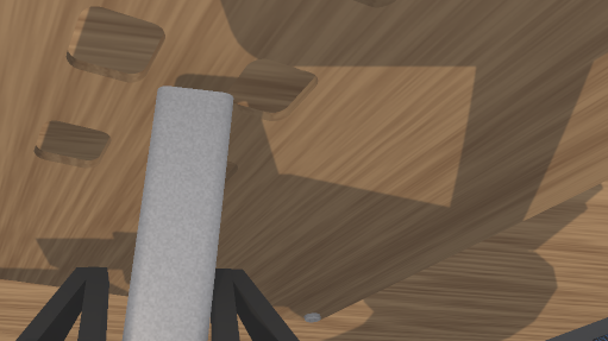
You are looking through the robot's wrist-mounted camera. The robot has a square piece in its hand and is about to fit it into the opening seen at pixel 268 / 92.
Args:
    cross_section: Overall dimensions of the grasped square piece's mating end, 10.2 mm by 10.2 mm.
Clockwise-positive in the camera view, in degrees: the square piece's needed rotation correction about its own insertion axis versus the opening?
21°
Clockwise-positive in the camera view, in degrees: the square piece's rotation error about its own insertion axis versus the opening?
-21°
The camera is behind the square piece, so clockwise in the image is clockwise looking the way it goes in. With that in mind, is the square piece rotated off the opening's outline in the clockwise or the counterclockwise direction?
It's rotated off in the counterclockwise direction.
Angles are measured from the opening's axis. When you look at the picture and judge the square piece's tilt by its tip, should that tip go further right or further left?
The tip should go further left.
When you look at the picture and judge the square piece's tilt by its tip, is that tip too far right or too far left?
The tip is too far right.
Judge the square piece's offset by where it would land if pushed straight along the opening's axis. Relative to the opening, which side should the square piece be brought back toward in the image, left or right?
Right
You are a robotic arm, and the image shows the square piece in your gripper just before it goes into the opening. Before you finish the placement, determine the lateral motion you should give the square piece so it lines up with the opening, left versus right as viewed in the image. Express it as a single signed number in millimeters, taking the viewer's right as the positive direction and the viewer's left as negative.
+10.8 mm
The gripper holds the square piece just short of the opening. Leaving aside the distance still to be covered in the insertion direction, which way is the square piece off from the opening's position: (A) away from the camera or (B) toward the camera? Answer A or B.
B
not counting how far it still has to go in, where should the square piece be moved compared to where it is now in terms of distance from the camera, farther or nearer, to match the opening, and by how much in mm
farther, 5.1 mm
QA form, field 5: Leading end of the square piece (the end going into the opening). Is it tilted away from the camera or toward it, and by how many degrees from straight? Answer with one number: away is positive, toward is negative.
-17°
